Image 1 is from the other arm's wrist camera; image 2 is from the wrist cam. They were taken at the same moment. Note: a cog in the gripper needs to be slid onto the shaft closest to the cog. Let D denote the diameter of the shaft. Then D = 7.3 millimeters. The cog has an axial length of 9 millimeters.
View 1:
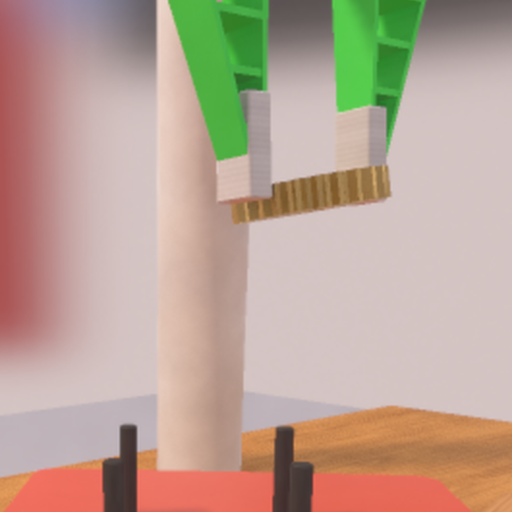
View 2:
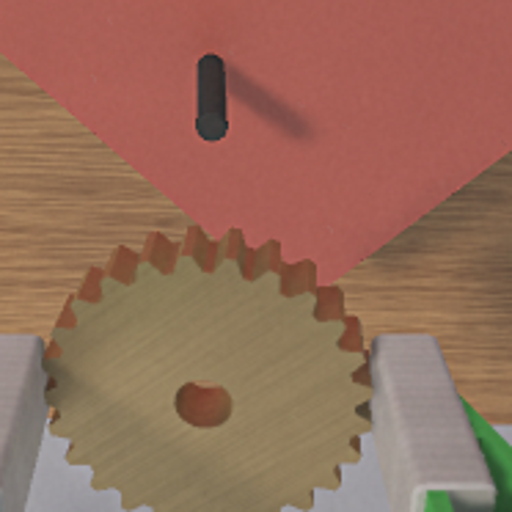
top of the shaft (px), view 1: [302, 463]
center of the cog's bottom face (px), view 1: [309, 211]
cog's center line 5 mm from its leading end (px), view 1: [308, 194]
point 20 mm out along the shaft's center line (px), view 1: [304, 402]
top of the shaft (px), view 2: [212, 128]
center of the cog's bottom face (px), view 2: [209, 365]
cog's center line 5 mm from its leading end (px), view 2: [206, 386]
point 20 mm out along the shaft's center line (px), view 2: [212, 171]
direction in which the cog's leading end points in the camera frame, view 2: [0.10, -0.38, 0.92]
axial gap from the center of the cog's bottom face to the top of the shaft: 79.2 mm
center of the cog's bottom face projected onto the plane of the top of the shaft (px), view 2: [207, 128]
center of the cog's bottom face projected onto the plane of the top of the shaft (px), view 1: [299, 463]

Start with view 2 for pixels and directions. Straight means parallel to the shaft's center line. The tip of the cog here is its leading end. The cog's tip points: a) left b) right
b

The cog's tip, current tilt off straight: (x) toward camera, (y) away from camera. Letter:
y

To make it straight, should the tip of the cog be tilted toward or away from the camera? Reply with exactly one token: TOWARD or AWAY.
TOWARD

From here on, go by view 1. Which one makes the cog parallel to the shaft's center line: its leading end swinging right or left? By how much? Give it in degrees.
left, 8°

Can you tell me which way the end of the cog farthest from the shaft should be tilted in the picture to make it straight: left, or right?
Right
